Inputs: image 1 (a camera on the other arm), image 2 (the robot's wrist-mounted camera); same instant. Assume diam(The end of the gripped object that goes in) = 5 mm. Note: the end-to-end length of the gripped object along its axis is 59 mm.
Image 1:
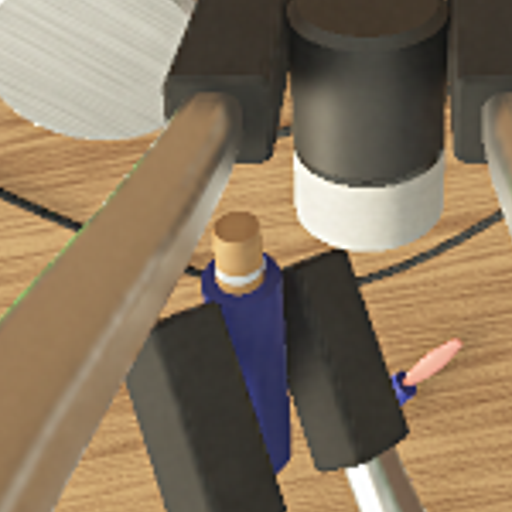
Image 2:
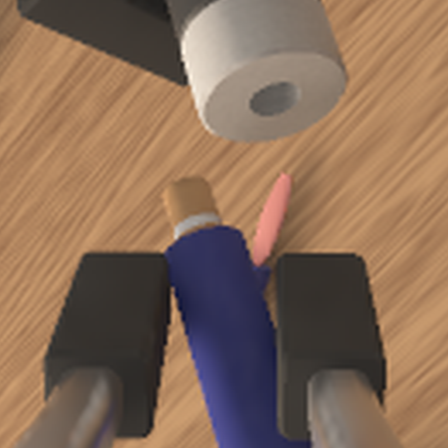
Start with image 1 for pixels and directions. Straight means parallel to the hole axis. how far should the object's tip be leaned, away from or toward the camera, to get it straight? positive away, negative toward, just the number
+3°
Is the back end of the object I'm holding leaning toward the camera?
No.
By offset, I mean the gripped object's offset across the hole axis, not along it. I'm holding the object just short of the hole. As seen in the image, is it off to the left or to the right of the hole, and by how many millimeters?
To the left, 13.6 mm
